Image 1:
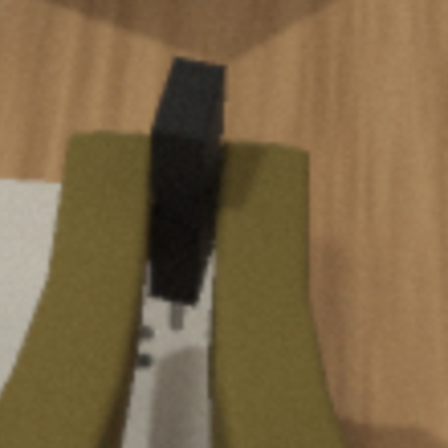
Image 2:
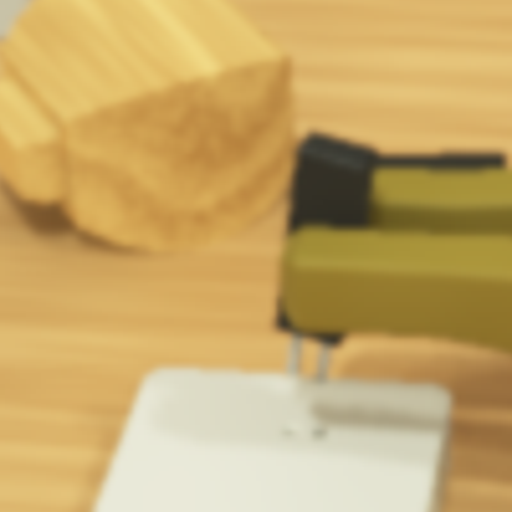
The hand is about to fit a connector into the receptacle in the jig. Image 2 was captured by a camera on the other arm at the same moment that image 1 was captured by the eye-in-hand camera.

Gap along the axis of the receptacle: 0.5 cm
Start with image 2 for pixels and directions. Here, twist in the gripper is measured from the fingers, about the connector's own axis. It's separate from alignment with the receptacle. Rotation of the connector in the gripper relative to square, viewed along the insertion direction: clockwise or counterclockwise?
Clockwise
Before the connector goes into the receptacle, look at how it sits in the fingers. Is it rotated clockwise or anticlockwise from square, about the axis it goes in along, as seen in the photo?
It's rotated clockwise from square.
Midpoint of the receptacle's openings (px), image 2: [304, 430]
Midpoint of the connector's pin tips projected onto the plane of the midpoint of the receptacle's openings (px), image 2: [308, 414]
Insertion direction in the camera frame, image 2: [0.05, 0.77, 0.64]
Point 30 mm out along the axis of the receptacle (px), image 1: [159, 113]
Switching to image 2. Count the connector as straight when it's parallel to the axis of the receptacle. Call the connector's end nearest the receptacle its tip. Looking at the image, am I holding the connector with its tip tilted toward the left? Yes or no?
Yes
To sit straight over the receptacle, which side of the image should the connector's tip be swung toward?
Right
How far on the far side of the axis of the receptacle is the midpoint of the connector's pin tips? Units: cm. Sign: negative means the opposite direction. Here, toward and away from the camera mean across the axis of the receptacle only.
+0.3
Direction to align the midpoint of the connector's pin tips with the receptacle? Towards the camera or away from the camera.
Towards
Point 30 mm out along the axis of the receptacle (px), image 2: [292, 210]
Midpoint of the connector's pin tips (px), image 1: [180, 309]
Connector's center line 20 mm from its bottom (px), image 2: [325, 236]
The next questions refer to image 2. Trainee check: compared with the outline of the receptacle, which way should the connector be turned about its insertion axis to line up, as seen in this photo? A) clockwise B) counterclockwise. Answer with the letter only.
B
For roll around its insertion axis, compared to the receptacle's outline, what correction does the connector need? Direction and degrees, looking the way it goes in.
Counterclockwise 10°
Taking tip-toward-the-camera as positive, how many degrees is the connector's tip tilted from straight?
-3 degrees
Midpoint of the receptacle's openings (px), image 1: [144, 346]
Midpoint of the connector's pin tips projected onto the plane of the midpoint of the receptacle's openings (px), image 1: [177, 347]
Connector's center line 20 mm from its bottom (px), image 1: [186, 181]
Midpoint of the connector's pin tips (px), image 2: [306, 377]
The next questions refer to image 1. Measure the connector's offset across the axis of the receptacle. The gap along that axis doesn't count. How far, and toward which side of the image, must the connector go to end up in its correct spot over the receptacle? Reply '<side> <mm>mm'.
left 3mm
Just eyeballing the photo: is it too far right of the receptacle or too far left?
It's too far right.
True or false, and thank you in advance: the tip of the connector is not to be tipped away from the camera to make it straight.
True
